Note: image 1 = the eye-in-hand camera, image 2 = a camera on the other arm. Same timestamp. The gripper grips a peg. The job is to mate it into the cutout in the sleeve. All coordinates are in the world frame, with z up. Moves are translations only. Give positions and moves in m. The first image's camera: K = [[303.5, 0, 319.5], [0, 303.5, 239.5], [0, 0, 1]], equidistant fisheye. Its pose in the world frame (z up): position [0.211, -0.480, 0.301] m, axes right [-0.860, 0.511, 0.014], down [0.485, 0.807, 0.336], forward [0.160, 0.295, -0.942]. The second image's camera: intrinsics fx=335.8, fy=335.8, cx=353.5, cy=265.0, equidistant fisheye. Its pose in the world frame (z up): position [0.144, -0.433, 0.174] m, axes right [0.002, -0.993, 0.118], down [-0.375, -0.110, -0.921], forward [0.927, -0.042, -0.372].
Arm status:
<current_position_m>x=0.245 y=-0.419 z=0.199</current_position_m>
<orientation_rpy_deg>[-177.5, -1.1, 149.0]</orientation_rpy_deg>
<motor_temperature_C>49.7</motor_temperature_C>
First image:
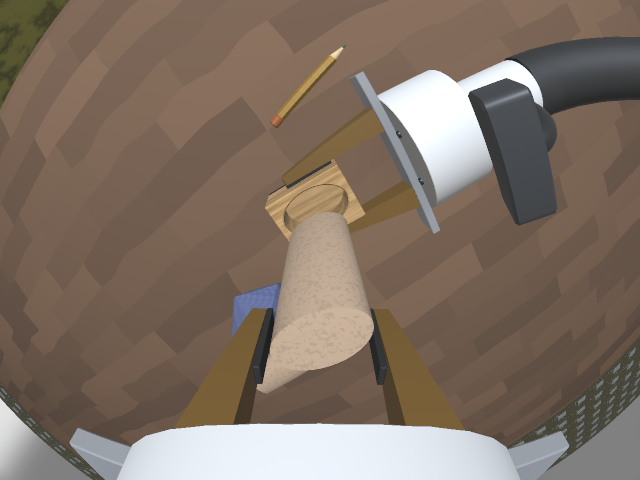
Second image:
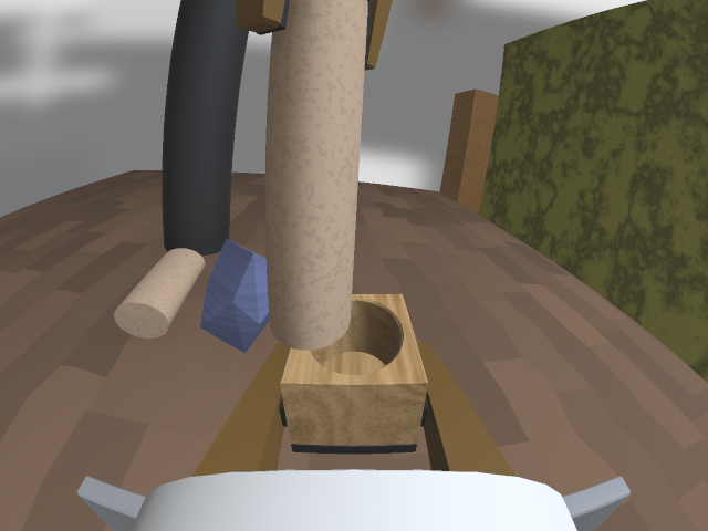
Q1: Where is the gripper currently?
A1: x=0.245 y=-0.419 z=0.199
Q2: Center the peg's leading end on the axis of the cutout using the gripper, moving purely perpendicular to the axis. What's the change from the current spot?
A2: x=-0.007 y=-0.014 z=0.002
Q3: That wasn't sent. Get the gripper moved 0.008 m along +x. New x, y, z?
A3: x=0.253 y=-0.419 z=0.199
